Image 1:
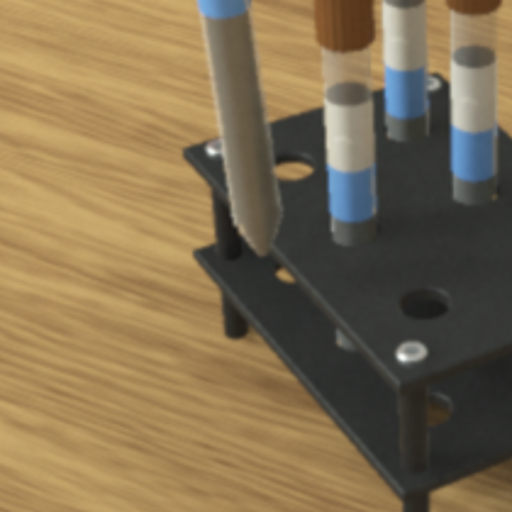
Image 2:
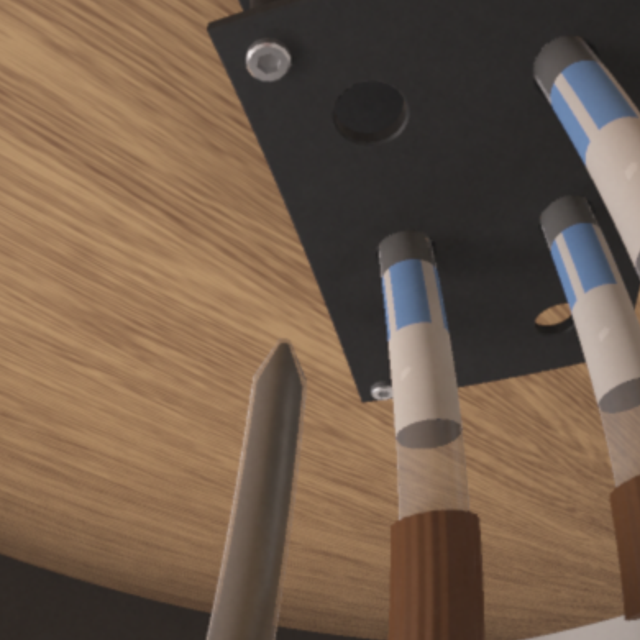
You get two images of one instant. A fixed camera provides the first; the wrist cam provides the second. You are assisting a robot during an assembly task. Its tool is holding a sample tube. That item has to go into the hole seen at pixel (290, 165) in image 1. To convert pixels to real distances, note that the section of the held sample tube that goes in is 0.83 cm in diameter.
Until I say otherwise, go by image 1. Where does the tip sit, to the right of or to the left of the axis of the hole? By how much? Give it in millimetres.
6.0 mm left
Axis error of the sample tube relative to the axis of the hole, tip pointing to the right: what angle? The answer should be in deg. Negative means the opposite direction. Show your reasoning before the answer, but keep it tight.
Tip at [263, 252]
50 mm back along its center line: [224, 3]
If it were straight, that would be at [244, 3]
The difference has a component of 19.1 px to the left
At about 6.3 px/mm, that's 19.1 / 6.3 = 3.0 mm
Its back end leans asin(3.0 / 50) = 3° that way, so its tip points to the right
=> 3
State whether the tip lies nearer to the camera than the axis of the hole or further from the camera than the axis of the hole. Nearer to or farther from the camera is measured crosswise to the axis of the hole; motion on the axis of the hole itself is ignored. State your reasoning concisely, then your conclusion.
Image 1: tip at [263, 252], hole at [290, 165]
Image 2: tip at [284, 341], hole at [371, 114]
Let g be the gap along the axis, d the offset away from image 1's camera, and s the offset to the right in image 1
s ≈ -6.0 mm
In image 1 it looks -15.1 mm out along the axis: 0.84 g + 0.55 d = -15.1
In image 2 it looks 31.9 mm out along the axis: 0.57 g - 0.77 d + 0.3 s = 31.9
Solving: g = 7.2 mm, d = -38.4 mm
=> nearer
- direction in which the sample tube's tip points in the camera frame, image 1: [0.01, 0.82, 0.57]
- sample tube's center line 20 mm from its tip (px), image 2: [270, 456]
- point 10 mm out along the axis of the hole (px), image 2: [381, 165]
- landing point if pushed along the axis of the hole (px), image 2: [285, 305]
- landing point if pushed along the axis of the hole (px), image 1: [266, 286]
